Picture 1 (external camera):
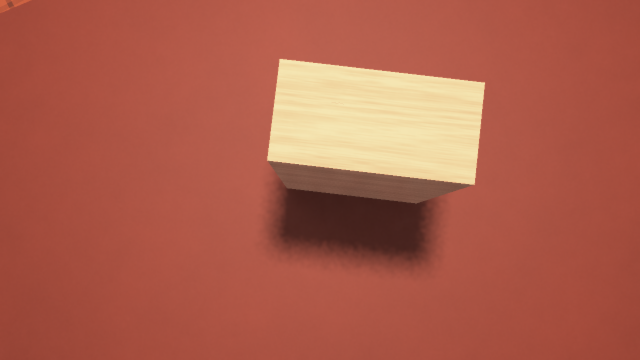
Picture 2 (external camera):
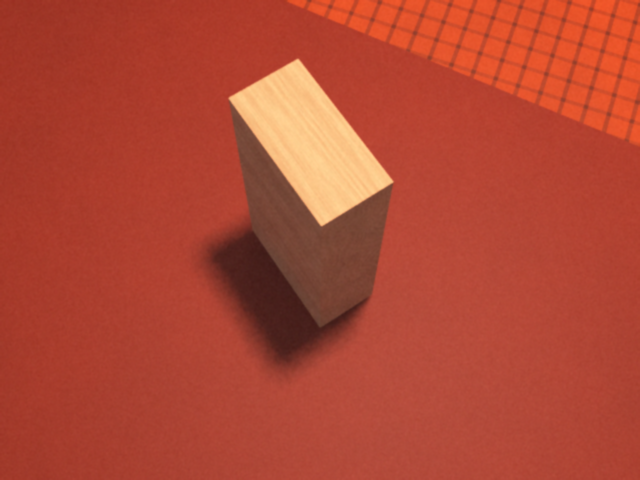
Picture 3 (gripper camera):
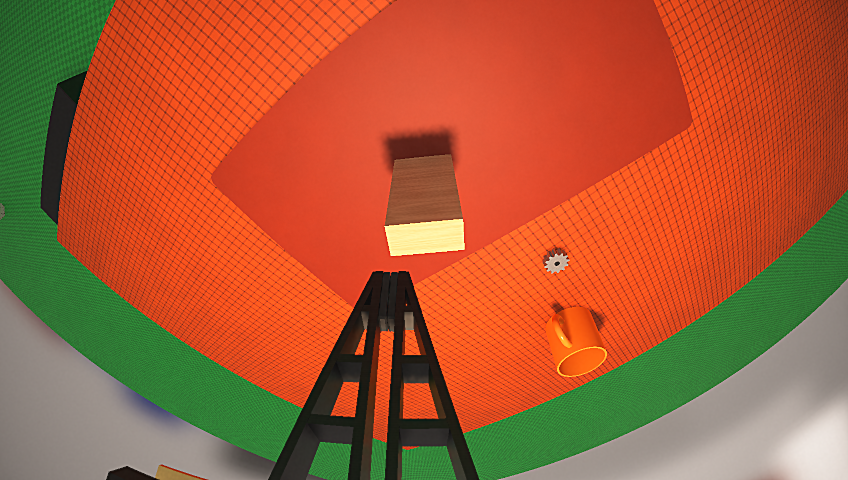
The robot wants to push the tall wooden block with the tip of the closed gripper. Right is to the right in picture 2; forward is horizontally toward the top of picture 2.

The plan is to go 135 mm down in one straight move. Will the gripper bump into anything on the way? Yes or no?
No
